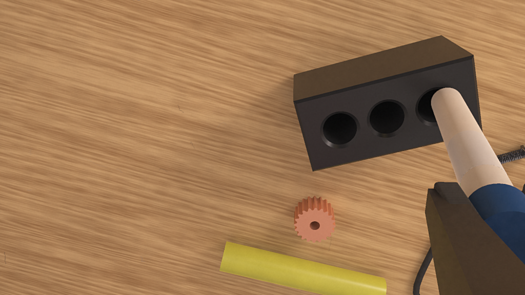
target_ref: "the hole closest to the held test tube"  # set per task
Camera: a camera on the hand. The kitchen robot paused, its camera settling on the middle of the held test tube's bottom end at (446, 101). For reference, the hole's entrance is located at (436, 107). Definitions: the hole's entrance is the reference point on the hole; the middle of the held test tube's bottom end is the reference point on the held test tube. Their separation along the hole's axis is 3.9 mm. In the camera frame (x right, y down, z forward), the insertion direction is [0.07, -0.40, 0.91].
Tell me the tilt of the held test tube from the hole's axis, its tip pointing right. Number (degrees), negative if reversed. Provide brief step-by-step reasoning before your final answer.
Tip at (446, 101)
50 mm back along its center line: (465, 143)
If it were straight, that would be at (489, 145)
The difference has a component of 23.2 px left
At about 2.96 px/mm, that's 23.2 / 2.96 = 7.8 mm
Its rear end leans asin(7.8 / 50) = 9° that way, so its tip points right
So: +9
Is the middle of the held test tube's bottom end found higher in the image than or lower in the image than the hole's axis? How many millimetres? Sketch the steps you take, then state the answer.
Tip at (446, 101), hole at (436, 107)
Gap along the axis ≈ 3.9 mm
Pushed straight in, it lands at (443, 98)
Its miss has a component of 8.7 px up in the image
Scale that way ≈ 2.12 px/mm
Offset = 8.7 / 2.12 = 4.1 mm
So: higher, 4.1 mm
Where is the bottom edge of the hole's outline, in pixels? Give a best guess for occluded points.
(434, 123)
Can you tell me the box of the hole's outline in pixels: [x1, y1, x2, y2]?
[418, 90, 454, 123]
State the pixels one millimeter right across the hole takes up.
2.2
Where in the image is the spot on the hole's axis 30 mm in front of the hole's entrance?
(457, 131)
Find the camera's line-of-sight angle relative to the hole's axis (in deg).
25 degrees
